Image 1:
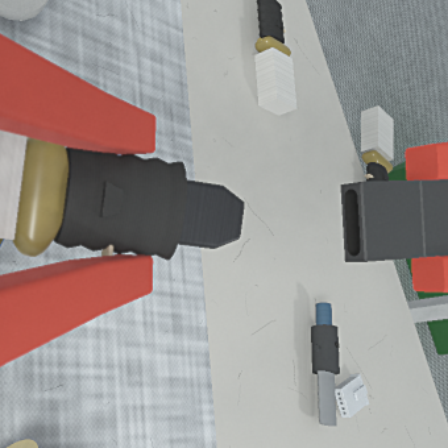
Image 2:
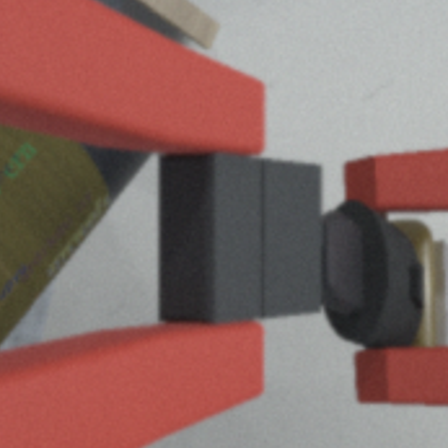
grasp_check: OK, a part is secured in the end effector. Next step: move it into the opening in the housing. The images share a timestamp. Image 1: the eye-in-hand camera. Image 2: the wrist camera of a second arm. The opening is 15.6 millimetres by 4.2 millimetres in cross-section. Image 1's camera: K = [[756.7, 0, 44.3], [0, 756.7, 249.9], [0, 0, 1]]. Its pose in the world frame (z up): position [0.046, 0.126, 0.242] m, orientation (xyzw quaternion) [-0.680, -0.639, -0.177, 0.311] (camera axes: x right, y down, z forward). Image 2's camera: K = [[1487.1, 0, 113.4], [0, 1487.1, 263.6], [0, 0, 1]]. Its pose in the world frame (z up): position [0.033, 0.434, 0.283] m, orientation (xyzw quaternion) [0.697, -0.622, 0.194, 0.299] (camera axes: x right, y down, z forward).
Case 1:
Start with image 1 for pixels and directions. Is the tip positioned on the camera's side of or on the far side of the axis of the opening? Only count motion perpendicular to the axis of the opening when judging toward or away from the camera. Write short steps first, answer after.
Image 1: tip at x=240, y=220, opening at x=352, y=222
Image 2: tip at x=321, y=252, opening at x=297, y=238
Let g be the gap along the axis, d the offset away from image 1's camera, and s the offset downward in image 1
s ≈ -1.8 mm
In image 1 it looks 23.6 mm out along the axis: 0.72 g + 0.69 d = 23.6
In image 2 it looks 3.4 mm out along the axis: 0.39 g - 0.92 d - 0.02 s = 3.4
Solving: g = 25.8 mm, d = 7.3 mm
Answer: far side

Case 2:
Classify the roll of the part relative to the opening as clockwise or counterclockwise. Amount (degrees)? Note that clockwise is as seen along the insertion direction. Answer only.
clockwise, 5°

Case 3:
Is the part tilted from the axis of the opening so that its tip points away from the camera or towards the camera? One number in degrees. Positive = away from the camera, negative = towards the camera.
-5

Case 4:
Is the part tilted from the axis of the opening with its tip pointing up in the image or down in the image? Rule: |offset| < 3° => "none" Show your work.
Tip at x=240, y=220
50 mm back along its center line: x=30, y=190
If it were straight, that would be at x=36, y=230
The difference has a component of 40.7 px up in the image
At about 4.85 px/mm, that's 40.7 / 4.85 = 8.4 mm
Its tail end leans asin(8.4 / 50) = 10° that way, so its tip points down in the image
Answer: down
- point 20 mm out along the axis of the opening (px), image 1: x=282, y=226
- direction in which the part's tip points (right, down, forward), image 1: [0.95, 0.11, 0.28]
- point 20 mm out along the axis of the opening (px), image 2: x=354, y=238
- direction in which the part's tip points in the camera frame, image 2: [-0.41, -0.16, -0.90]
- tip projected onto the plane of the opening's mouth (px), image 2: x=244, y=253
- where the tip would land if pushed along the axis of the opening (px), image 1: x=329, y=216
